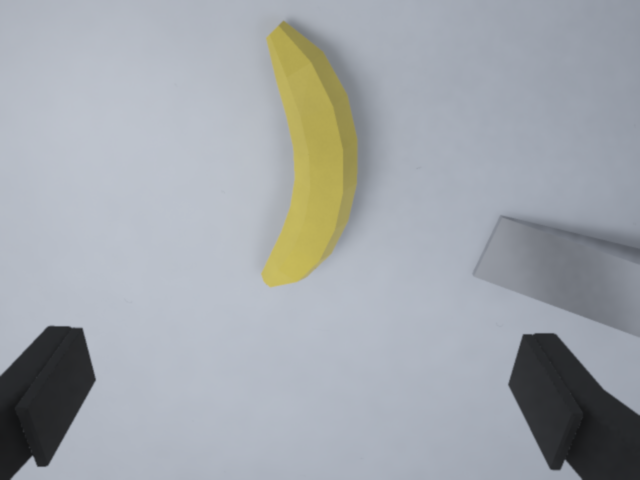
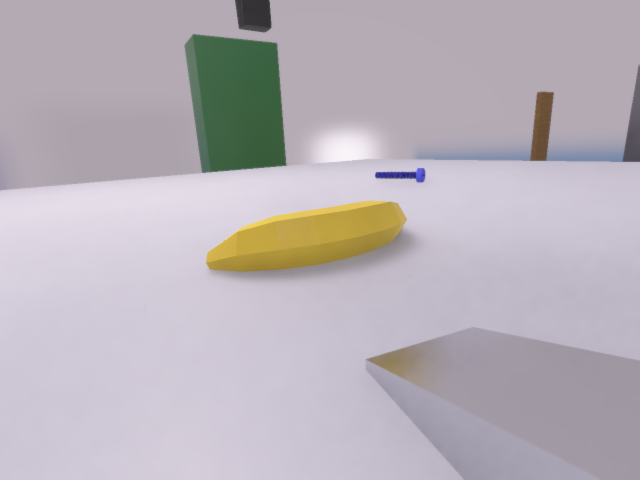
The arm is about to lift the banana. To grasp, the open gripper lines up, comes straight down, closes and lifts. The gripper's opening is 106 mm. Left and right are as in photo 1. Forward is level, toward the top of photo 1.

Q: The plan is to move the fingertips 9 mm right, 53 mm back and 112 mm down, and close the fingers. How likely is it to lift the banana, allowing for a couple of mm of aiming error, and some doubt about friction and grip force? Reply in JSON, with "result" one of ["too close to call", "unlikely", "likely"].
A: {"result": "too close to call"}
